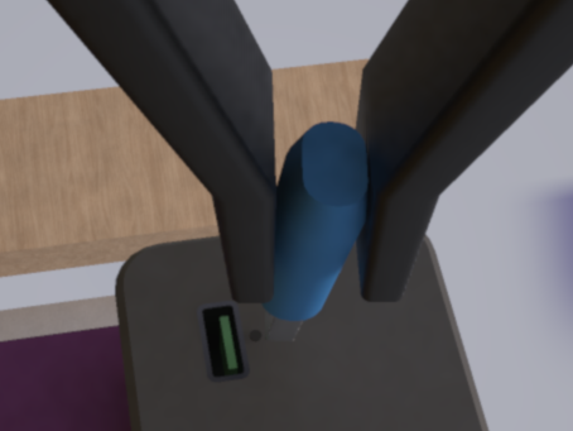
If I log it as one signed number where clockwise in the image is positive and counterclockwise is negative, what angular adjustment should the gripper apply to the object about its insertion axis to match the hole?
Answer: -9°
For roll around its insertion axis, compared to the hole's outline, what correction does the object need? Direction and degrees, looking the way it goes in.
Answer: Counterclockwise 9°
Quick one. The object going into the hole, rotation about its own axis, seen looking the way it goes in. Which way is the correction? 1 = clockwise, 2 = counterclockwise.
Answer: 2
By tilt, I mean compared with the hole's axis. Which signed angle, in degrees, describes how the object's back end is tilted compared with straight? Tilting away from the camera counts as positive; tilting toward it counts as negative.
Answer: -6°
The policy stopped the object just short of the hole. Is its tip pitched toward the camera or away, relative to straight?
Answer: Its tip is pitched away from the camera.
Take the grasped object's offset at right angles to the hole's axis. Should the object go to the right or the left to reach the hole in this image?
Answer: The left
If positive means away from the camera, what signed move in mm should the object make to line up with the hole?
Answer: -2.4 mm
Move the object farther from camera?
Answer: No
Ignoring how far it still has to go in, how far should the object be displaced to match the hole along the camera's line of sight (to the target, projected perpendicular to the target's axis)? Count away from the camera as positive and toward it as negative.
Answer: -2.4 mm
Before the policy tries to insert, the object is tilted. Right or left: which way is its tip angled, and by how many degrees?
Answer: Left, 6 degrees
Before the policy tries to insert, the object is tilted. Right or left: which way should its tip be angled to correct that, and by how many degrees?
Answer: Right, 6 degrees
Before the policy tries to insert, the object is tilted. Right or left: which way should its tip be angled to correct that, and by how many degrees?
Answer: Right, 6 degrees
